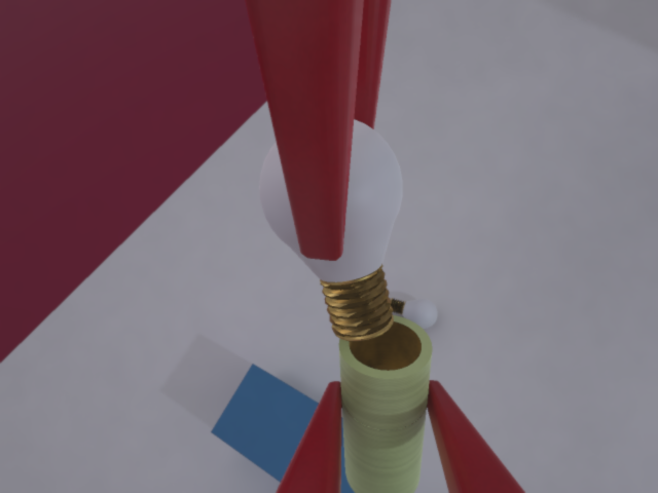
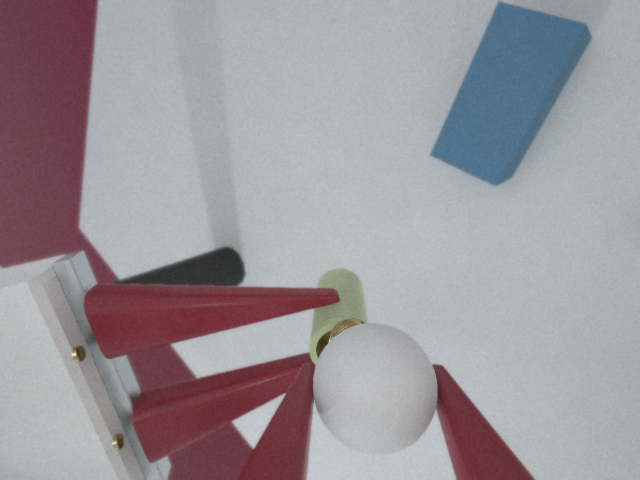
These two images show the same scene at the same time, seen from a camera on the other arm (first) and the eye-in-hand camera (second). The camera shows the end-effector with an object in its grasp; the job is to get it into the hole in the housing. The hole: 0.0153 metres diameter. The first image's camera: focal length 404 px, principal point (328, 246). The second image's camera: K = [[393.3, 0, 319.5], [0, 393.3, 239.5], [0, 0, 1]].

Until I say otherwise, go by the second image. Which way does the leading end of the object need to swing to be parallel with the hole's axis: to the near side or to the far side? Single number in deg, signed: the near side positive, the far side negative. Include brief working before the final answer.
Leading end at (350, 339)
30 mm back along its center line: (373, 384)
If it were straight, that would be at (354, 410)
The difference has a component of 23.4 px to the near side
At about 3.59 px/mm, that's 23.4 / 3.59 = 6.5 mm
Its rear end leans asin(6.5 / 30) = 13° that way, so its leading end points to the far side
Final answer: +13

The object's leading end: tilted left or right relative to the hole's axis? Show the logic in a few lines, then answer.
Leading end at (350, 339)
30 mm back along its center line: (373, 384)
If it were straight, that would be at (354, 410)
The difference has a component of 19.5 px right
At about 4.36 px/mm, that's 19.5 / 4.36 = 4.5 mm
Its rear end leans asin(4.5 / 30) = 9° that way, so its leading end points left
Final answer: Left

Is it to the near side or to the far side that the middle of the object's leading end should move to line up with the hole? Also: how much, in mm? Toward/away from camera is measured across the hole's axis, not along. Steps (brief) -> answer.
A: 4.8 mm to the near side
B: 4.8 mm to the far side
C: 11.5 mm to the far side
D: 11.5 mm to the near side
The second image: leading end at (350, 339), hole at (340, 350)
The first image: leading end at (363, 325), hole at (384, 343)
Let g be the gap along the axis, d the offset away from the second image's camera, and s the offset to the right in the second image
s ≈ 3.2 mm
In the second image it looks -3.1 mm out along the axis: 0.55 g + 0.83 d - 0.02 s = -3.1
In the first image it looks 3.6 mm out along the axis: 0.74 g - 0.03 d + 0.68 s = 3.6
Solving: g = 1.7 mm, d = -4.8 mm
Final answer: B
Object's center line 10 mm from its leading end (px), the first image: (353, 284)
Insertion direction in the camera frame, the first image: [0.05, 0.87, 0.49]
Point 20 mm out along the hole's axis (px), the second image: (340, 393)
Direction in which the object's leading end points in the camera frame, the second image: [-0.10, -0.09, 0.99]
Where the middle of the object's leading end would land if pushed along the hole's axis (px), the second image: (350, 336)
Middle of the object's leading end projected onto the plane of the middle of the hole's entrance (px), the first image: (363, 331)

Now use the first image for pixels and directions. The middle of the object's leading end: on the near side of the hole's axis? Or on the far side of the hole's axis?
Far side

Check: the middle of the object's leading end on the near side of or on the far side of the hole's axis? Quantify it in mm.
3.6 mm to the far side
